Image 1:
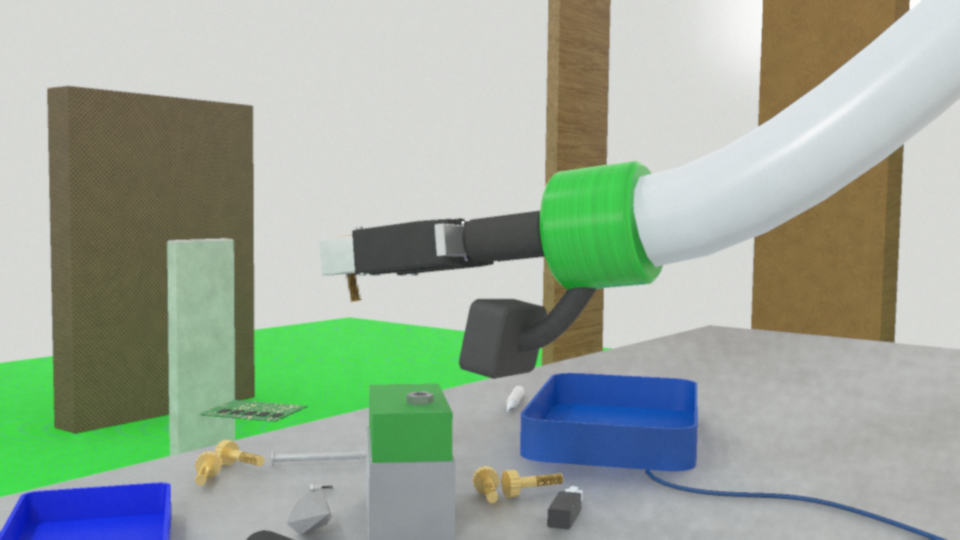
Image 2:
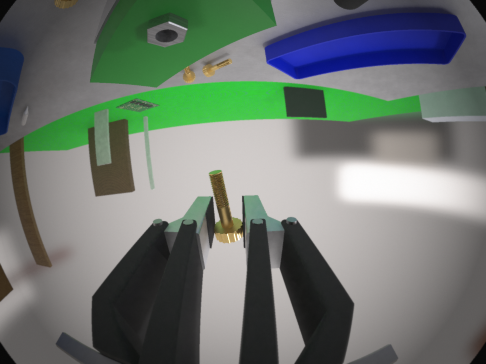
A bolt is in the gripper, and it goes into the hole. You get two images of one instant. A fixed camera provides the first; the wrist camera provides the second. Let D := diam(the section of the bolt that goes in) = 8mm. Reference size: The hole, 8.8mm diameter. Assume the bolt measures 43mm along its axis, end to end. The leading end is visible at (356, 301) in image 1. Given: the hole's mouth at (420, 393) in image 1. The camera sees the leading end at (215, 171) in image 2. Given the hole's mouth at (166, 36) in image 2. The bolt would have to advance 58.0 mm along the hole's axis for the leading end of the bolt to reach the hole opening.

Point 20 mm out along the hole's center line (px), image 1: (420, 363)
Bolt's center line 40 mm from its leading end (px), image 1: (344, 241)
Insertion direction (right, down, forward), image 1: [-0.01, 1.00, 0.08]
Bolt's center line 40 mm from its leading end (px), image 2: (228, 230)
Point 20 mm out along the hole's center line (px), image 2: (164, 80)
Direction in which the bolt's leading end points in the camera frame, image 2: [-0.16, -0.92, -0.34]
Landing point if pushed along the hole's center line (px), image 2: (207, 74)
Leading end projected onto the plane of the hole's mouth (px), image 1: (355, 389)

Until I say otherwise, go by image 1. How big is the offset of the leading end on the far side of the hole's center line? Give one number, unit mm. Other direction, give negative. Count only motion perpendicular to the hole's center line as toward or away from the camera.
16.6

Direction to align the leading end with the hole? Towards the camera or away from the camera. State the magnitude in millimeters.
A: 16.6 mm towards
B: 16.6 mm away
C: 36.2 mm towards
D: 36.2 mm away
A

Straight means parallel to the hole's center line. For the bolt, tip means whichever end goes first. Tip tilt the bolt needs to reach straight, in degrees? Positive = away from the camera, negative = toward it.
+2°

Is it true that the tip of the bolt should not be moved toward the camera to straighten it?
Yes

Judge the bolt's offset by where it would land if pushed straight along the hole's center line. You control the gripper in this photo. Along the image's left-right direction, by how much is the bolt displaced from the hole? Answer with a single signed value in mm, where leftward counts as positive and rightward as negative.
+41.5 mm

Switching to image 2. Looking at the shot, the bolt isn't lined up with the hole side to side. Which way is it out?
Right
